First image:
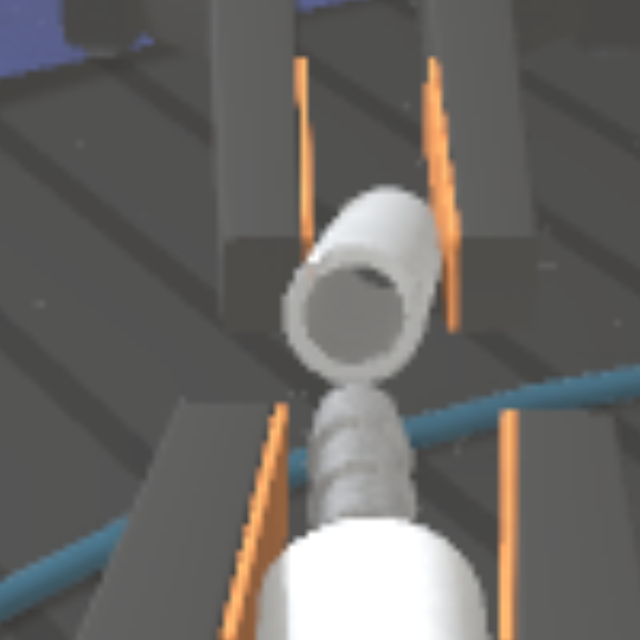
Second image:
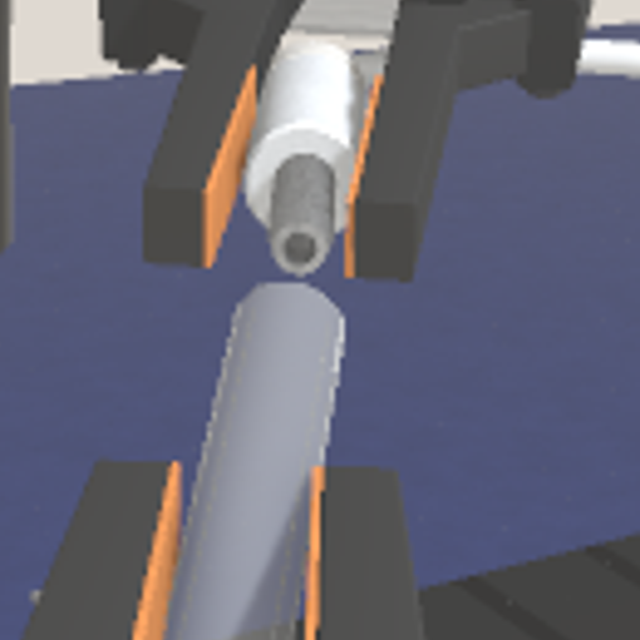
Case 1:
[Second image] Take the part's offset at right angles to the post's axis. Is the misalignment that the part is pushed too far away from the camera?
Yes
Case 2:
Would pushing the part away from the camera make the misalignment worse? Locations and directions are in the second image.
Yes
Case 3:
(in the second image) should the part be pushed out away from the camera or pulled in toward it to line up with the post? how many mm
pulled in toward the camera, 1 mm
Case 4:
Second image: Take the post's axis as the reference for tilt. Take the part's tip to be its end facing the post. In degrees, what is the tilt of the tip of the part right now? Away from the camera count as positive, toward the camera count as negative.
-20°
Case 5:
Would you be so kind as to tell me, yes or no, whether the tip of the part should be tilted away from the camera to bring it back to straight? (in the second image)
Yes
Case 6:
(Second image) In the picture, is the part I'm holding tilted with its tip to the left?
No
